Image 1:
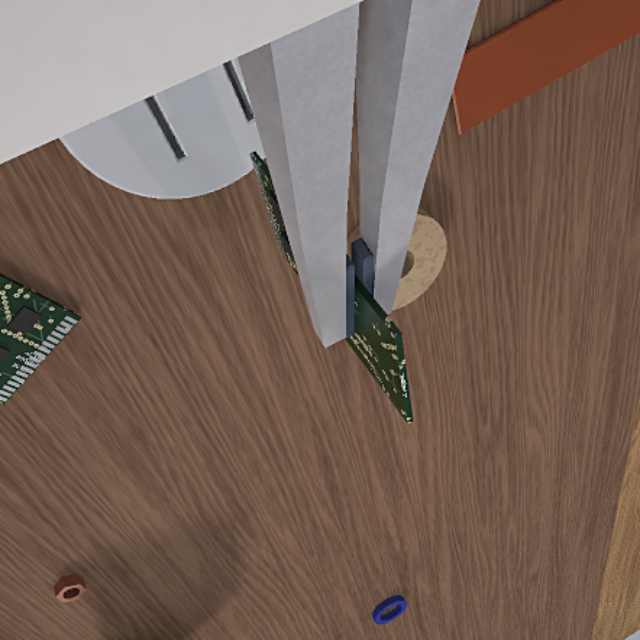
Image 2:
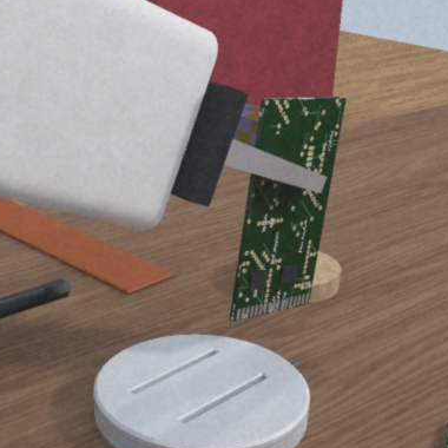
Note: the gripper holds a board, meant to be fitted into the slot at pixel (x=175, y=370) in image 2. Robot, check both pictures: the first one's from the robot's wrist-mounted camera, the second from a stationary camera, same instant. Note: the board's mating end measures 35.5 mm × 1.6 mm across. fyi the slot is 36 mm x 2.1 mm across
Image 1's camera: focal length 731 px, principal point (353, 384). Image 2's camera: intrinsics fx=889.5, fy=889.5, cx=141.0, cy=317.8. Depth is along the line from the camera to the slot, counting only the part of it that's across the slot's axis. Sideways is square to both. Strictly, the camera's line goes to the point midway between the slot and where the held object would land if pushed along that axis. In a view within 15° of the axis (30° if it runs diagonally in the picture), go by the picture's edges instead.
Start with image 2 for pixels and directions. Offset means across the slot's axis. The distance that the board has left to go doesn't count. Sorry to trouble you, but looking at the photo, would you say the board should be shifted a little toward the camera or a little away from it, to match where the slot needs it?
toward
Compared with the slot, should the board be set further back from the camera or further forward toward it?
Further forward
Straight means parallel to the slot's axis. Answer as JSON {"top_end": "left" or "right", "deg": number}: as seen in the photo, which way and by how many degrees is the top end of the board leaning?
{"top_end": "right", "deg": 5}
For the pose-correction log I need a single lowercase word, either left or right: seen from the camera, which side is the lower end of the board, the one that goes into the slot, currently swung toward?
left
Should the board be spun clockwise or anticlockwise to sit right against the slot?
anticlockwise
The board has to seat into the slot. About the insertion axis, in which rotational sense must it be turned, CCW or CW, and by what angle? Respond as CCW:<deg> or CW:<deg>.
CCW:4
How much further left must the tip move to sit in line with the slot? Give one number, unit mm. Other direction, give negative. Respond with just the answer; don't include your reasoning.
28.3
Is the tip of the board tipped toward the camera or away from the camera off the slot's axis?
toward
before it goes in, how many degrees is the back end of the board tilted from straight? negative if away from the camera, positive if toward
-6°
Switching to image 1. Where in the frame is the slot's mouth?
(223, 54)
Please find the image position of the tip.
(269, 205)
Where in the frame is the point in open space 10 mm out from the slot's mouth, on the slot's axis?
(239, 69)
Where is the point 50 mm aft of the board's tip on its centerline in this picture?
(365, 330)
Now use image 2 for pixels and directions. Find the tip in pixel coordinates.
(270, 311)
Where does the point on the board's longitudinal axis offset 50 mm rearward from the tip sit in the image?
(296, 156)
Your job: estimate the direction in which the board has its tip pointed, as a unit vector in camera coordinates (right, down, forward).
[-0.10, 0.92, 0.37]
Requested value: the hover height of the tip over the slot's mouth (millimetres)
10.1 mm
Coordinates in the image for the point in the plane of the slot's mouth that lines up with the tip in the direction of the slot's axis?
(268, 339)
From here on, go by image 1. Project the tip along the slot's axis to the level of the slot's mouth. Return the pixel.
(254, 188)
